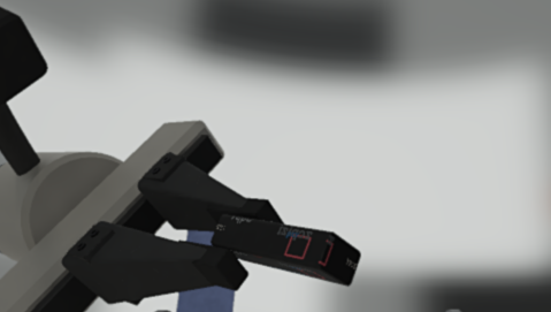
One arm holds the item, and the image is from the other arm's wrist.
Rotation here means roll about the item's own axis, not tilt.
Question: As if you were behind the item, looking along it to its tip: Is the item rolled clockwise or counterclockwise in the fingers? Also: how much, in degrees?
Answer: 20° clockwise
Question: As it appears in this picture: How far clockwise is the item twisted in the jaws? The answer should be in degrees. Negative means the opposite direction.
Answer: -20
